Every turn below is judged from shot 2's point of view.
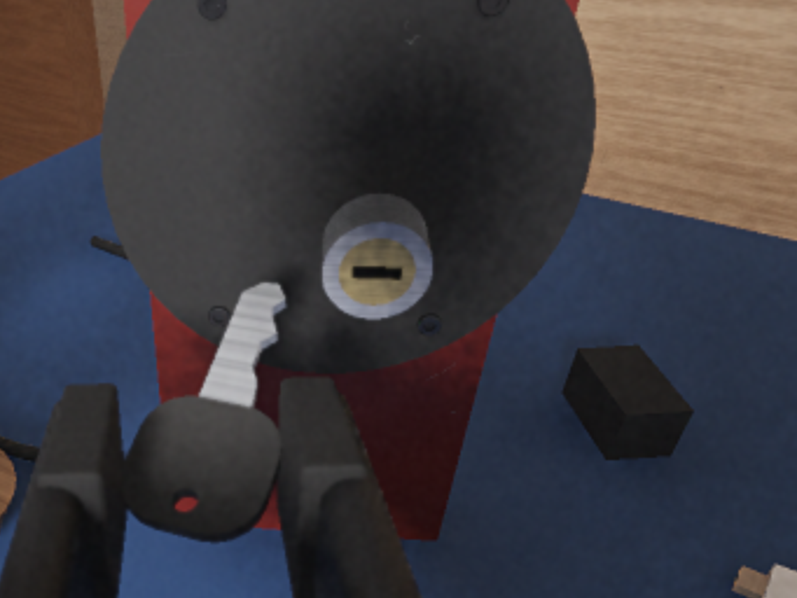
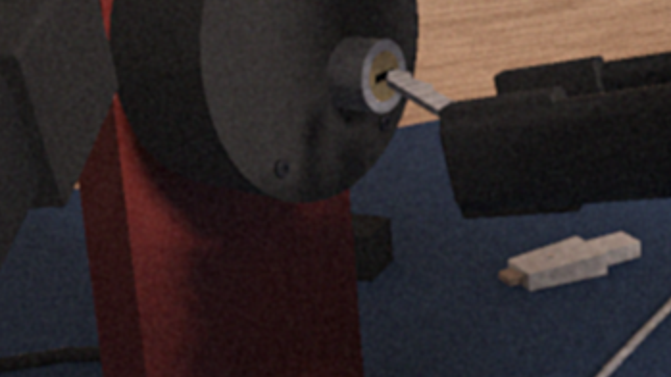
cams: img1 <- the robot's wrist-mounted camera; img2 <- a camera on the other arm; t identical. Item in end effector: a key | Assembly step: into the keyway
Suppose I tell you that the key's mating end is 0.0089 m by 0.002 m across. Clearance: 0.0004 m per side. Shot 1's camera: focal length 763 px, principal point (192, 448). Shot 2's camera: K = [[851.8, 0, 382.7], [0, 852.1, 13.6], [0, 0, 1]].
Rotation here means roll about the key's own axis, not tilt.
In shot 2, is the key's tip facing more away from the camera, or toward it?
away
